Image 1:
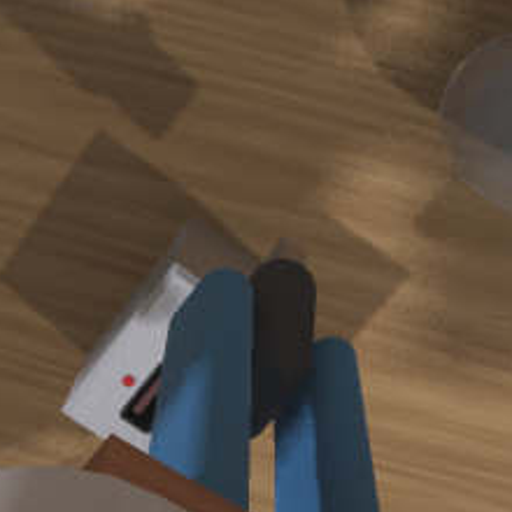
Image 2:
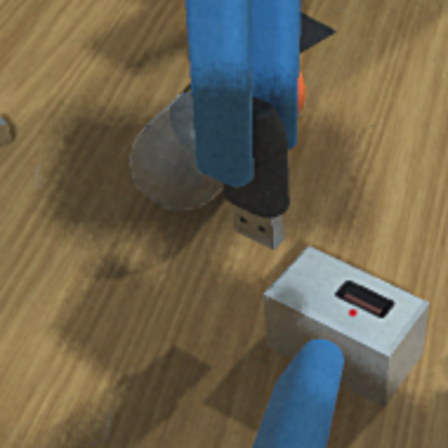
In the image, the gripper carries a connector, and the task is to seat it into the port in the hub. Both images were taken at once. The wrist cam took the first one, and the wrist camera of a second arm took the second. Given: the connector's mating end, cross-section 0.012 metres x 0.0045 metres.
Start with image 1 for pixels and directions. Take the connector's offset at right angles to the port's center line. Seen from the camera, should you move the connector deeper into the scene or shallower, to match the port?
Deeper

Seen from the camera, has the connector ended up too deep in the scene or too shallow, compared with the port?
Too shallow

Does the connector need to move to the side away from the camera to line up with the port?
Yes

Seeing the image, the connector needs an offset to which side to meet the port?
The left

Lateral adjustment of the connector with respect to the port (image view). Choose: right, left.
Left

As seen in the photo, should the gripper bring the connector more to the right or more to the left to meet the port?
It should bring it more to the left.
